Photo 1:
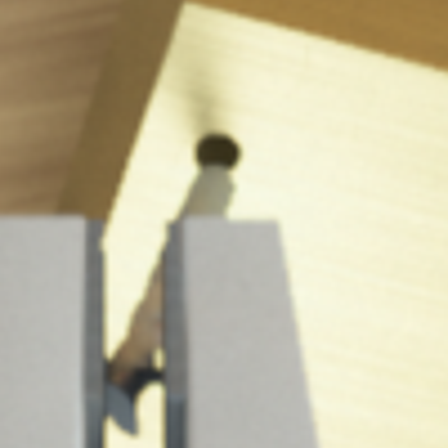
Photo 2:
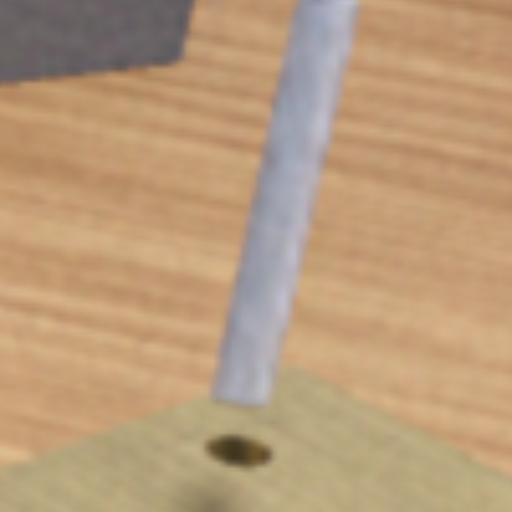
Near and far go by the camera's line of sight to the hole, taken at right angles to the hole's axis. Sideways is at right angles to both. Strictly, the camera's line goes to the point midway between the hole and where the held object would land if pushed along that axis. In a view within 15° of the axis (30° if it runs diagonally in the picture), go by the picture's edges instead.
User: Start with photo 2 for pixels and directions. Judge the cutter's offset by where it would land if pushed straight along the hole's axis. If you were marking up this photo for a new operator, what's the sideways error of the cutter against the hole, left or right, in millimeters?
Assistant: Left, 0.9 mm
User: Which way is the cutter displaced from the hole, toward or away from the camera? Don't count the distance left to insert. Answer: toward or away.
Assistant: toward
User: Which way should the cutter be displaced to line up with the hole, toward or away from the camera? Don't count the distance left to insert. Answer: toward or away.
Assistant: away
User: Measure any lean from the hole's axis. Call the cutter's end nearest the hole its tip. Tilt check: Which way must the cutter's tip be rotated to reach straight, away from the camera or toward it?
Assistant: The tip must be rotated 17.7° away from the camera.
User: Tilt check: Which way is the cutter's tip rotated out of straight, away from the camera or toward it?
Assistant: The tip is rotated 17.7° toward the camera.
